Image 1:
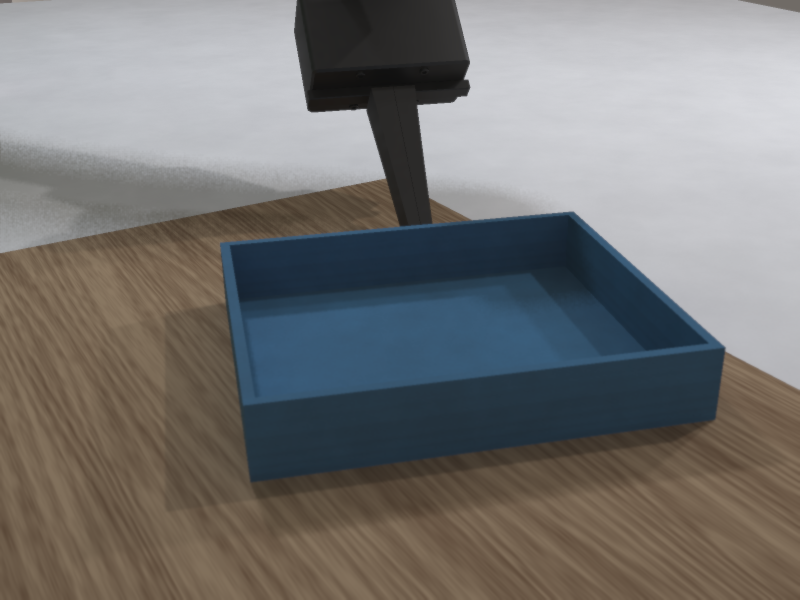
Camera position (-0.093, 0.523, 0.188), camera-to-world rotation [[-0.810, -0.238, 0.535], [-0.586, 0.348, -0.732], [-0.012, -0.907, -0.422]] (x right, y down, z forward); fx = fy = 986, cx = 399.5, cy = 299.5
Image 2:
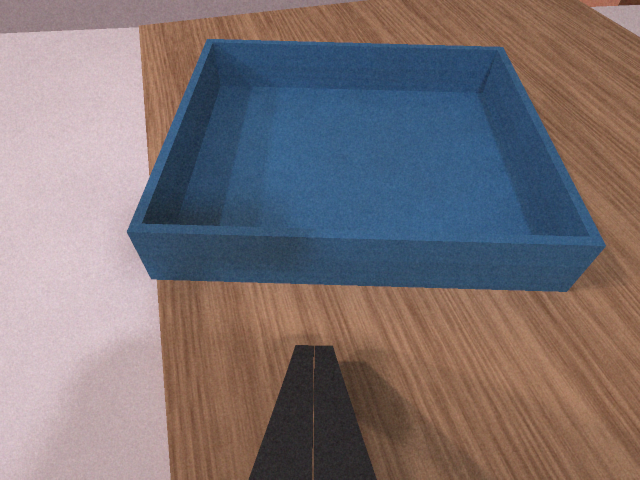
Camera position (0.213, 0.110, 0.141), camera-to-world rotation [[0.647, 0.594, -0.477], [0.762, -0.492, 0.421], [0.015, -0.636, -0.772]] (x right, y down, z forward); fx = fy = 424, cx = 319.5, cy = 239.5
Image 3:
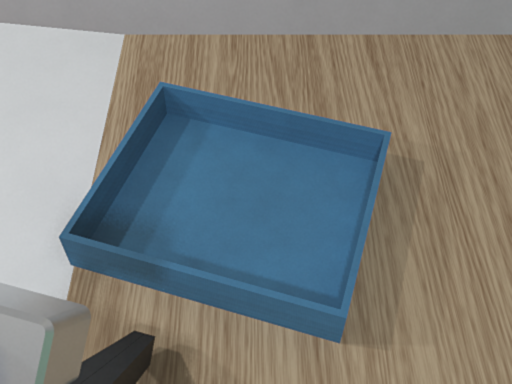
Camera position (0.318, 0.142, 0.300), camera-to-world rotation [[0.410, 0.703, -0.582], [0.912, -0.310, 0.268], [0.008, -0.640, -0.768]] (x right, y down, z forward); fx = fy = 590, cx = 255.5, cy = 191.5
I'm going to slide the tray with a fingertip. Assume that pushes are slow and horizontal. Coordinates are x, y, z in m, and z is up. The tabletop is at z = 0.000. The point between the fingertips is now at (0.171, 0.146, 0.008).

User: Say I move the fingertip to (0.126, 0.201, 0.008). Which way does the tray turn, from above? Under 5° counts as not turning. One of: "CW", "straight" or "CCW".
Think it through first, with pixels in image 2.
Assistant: The push goes from (313, 367) to (345, 210).
In image 2, it goes mostly up.
The center of mass is at (355, 154).
The push's line passes through the center of mass.
Pushing up, through the center of mass, slides it with almost no turn.
Answer: straight
